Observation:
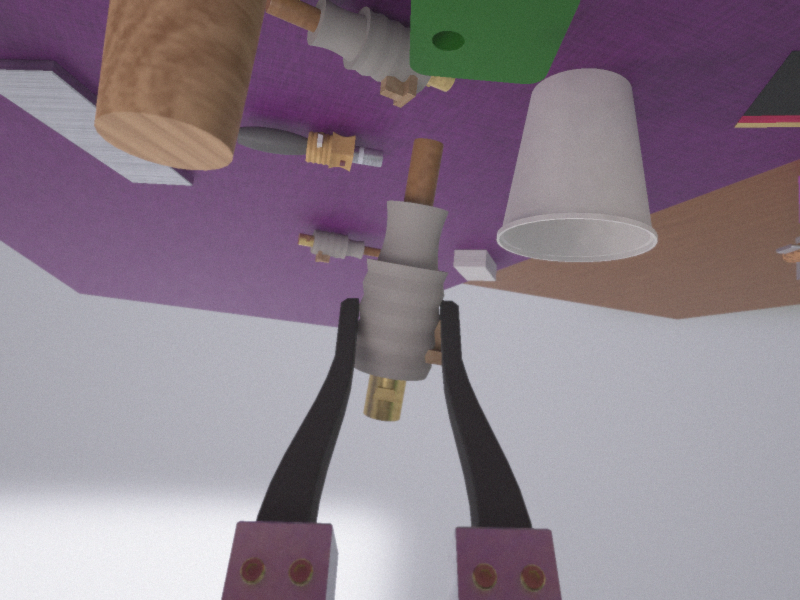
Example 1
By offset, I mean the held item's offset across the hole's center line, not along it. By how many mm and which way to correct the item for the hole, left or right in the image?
3 mm right
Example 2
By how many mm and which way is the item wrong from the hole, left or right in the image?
3 mm left
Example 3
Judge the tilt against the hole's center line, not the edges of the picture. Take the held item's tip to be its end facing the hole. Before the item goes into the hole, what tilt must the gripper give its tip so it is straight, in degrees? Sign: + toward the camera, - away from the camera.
-14°
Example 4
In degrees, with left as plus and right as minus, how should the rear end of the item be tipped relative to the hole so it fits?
-5°
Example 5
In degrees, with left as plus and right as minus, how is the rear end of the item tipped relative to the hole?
+5°
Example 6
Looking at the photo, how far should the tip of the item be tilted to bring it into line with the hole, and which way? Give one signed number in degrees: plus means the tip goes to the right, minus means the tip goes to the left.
-5°
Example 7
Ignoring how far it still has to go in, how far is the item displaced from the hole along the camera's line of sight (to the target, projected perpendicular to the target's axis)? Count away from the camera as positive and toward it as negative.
+5 mm
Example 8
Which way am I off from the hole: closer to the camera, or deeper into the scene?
Deeper into the scene.
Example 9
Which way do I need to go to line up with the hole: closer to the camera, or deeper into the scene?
Closer to the camera.
